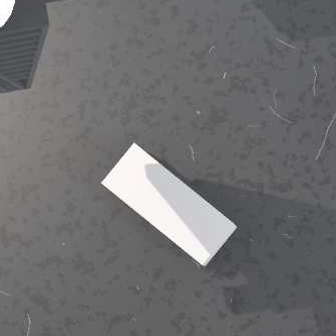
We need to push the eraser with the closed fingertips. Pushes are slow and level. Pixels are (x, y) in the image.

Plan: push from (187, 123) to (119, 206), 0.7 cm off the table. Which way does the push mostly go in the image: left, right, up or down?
down

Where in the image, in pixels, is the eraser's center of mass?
(170, 205)

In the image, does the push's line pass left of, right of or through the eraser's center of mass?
Left of it

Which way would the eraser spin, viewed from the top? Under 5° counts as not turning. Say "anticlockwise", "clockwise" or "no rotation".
anticlockwise
